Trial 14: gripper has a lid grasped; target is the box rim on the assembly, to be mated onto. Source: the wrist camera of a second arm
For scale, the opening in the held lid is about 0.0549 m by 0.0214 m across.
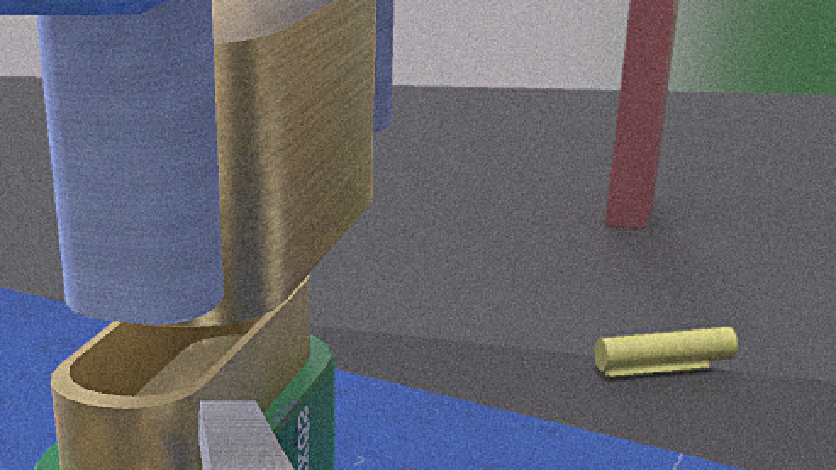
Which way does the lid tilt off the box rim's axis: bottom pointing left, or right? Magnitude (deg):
0.3° left
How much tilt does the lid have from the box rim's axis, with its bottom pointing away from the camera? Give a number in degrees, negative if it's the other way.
-0.5
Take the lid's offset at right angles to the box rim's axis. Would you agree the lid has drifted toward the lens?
Yes
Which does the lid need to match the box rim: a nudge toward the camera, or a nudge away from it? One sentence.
It needs a nudge away from the camera.
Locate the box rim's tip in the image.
[189, 321]
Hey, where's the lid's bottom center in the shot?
[240, 243]
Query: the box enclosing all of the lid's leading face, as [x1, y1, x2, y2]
[87, 180, 370, 328]
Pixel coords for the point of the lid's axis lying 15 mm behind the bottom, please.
[237, 123]
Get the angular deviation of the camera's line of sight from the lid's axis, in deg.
71.5
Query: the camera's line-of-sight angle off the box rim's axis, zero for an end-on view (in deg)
67.6
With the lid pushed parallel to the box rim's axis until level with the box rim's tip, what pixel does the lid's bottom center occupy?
[243, 327]
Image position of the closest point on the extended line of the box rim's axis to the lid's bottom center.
[185, 238]
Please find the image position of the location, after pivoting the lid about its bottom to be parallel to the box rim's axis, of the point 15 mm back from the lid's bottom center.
[237, 124]
